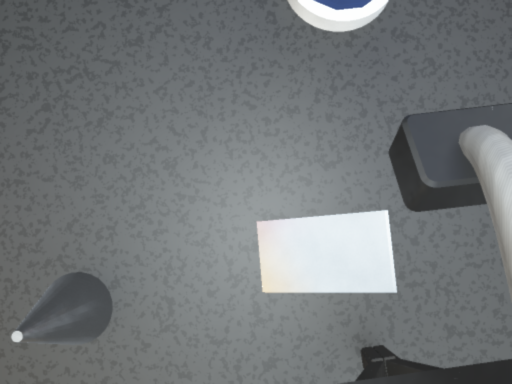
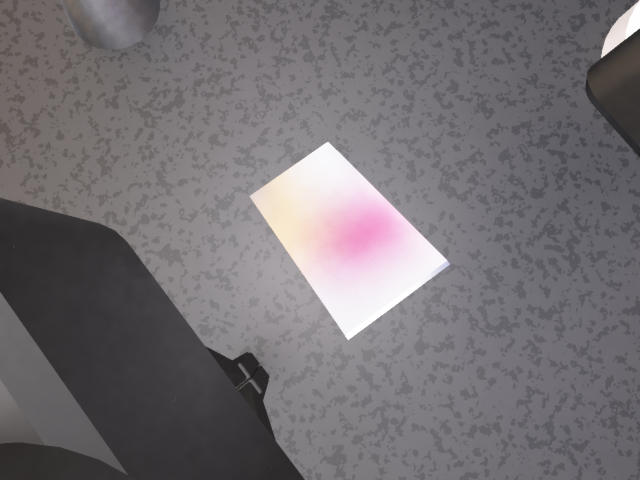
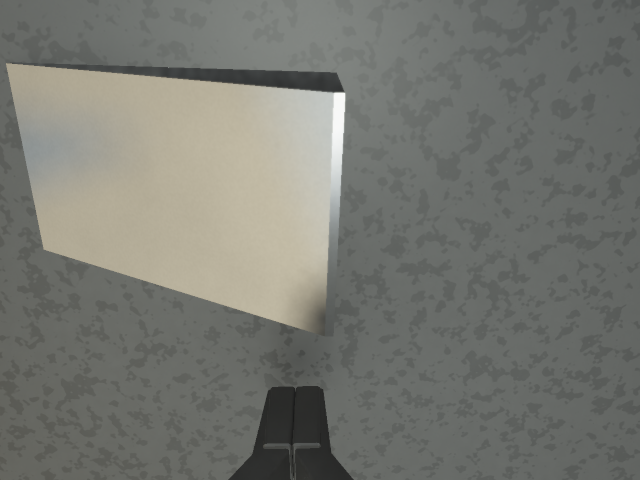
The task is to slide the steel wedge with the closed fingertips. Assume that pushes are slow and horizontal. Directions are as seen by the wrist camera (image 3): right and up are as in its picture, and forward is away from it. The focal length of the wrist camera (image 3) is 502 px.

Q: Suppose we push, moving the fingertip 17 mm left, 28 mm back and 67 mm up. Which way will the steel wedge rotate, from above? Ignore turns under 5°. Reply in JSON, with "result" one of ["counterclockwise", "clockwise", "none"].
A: {"result": "none"}

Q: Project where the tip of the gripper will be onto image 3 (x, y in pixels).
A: (229, 198)

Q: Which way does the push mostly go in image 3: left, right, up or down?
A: up

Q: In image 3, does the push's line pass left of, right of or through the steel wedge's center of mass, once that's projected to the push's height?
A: Through it

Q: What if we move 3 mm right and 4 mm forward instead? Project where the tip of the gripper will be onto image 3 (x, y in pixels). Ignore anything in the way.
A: (306, 400)

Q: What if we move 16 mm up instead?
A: (296, 357)
